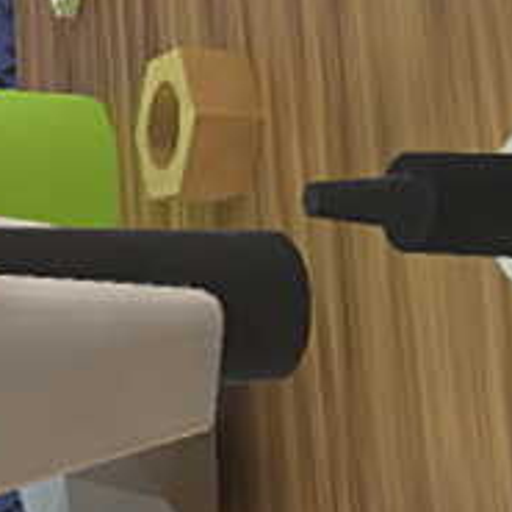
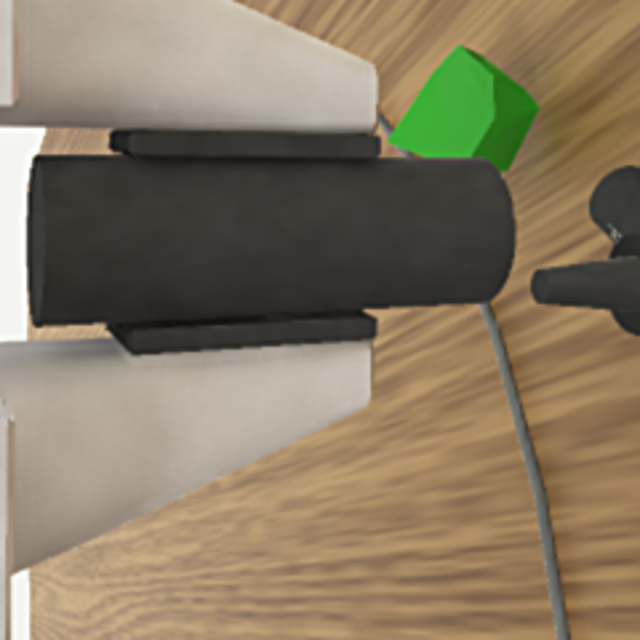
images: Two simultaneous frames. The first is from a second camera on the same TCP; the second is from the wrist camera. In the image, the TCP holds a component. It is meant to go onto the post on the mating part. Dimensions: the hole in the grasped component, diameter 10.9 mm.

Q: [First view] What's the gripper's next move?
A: Move the component 0.95 cm up in the image and 0.59 cm toward the camera. Then guide it straight on.
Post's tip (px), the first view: (310, 199)
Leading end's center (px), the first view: (276, 305)
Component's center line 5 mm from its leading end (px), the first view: (227, 306)
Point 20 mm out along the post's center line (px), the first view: (92, 193)
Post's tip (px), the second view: (539, 286)
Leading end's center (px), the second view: (481, 230)
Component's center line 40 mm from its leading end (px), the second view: (40, 240)
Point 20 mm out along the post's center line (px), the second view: (322, 291)
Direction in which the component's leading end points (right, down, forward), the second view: [0.91, 0.01, 0.42]
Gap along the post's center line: 0.03 cm
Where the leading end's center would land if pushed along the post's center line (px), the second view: (483, 230)
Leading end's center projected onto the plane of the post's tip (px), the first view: (279, 305)
